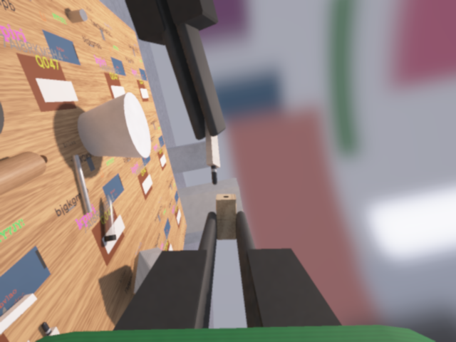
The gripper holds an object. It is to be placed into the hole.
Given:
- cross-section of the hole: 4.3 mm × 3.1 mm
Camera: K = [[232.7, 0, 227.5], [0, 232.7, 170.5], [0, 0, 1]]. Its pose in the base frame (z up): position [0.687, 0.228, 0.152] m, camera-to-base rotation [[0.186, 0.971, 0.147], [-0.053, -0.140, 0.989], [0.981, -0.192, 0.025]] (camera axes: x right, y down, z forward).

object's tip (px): (214, 184)
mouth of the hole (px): (226, 196)
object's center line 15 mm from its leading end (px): (213, 158)
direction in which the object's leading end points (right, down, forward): [0.08, 0.96, -0.26]
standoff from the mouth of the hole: 8.8 mm
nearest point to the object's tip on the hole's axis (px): (225, 182)
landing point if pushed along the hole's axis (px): (215, 199)
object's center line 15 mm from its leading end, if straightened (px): (214, 157)
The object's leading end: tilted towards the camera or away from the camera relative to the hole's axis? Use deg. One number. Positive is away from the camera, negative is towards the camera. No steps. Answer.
-23
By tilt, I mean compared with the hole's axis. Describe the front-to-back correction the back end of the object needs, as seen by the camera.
Leaning toward the camera
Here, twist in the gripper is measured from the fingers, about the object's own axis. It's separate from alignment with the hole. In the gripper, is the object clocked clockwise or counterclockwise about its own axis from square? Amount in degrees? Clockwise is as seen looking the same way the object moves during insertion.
Unclear from this view: somewhere between 49 deg clockwise and 21 deg counterclockwise. I'd look again from closer, or from another side.
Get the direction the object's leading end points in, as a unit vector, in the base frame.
[0.91, -0.39, -0.11]
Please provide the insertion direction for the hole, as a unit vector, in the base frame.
[0.98, 0.00, -0.17]
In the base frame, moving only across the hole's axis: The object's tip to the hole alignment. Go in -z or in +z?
+z
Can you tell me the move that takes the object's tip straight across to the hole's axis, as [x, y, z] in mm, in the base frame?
[1.1, 6.4, 6.3]
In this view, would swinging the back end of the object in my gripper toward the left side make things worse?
Yes
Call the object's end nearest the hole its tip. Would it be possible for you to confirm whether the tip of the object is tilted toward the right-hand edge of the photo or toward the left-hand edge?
It is tilted toward the right-hand edge.
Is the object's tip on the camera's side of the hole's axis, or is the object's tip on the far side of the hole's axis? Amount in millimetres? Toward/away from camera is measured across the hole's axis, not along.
Unclear from this view: probably between 15.0 mm to the camera's side and 5.0 mm to the camera's side. I'd look again from closer, or from another side.
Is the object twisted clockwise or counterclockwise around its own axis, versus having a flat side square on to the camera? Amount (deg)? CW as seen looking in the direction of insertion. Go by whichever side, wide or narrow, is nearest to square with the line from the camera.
Hard to tell from this view: probably between 56 deg clockwise and 13 deg counterclockwise. I'd look again from closer, or from another side.
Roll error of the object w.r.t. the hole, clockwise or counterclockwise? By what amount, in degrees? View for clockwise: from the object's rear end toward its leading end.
Unclear from this view: somewhere between 30 deg clockwise and 39 deg counterclockwise. I'd look again from closer, or from another side.
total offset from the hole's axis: 9.0 mm
